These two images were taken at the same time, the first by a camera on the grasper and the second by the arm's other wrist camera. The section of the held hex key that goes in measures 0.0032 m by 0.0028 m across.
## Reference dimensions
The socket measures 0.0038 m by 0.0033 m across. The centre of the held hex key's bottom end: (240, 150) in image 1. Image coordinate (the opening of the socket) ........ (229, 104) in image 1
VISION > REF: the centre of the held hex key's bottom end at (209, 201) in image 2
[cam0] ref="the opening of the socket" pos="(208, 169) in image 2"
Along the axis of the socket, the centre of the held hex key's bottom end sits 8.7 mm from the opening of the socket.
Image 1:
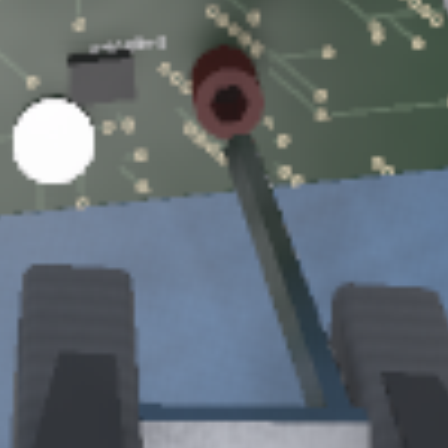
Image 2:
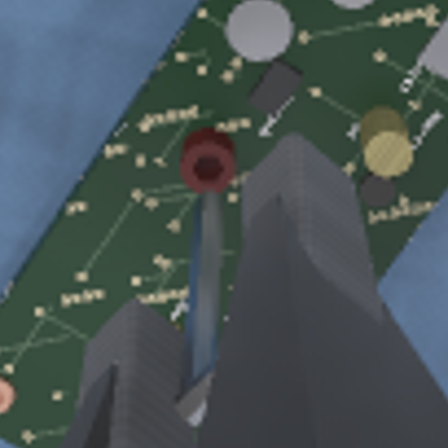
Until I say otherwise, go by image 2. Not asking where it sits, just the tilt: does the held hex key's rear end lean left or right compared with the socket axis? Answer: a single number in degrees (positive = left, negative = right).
1.1
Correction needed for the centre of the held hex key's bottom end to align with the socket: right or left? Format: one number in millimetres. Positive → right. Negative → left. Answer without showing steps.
-0.2
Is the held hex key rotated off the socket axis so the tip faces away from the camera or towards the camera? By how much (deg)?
2.9 degrees towards
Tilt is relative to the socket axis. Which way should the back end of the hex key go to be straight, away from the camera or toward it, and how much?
Toward the camera, 2.9 degrees.
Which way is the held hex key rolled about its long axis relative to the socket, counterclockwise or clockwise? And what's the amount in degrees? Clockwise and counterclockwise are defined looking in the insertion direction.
Hard to tell from this view: somewhere between 28.0 degrees clockwise and 3.0 degrees counterclockwise. A closer look or another angle would help.
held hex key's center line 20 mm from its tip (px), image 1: (286, 280)
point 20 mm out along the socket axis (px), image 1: (257, 223)
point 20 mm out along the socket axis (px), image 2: (206, 246)
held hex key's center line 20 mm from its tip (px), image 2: (203, 295)
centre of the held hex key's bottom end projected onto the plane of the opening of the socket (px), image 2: (209, 169)
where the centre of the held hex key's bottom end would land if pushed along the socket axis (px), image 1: (229, 102)
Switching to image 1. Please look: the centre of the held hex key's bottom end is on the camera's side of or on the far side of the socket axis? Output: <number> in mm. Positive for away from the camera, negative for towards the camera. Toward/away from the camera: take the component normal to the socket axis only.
-0.2
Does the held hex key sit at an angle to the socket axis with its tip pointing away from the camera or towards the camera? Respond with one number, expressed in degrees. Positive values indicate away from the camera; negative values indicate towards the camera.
0.1
